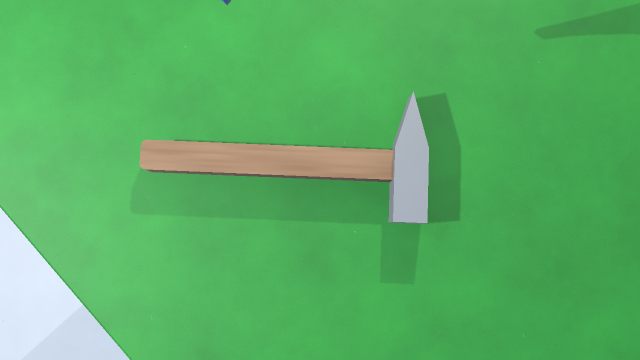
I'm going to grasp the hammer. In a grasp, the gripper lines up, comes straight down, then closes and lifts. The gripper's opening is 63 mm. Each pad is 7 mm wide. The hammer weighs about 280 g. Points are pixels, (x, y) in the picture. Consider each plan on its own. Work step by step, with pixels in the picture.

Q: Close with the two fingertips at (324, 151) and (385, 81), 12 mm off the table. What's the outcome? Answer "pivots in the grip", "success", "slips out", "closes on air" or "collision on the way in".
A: Way in: a finger hits the hammer at (327, 153).
Answer: collision on the way in

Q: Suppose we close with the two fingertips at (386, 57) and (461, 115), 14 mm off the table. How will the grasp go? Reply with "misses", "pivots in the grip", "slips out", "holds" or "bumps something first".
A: Way in: clear.
Between the pads: nothing. They close 6 mm to the side of it.
Answer: misses
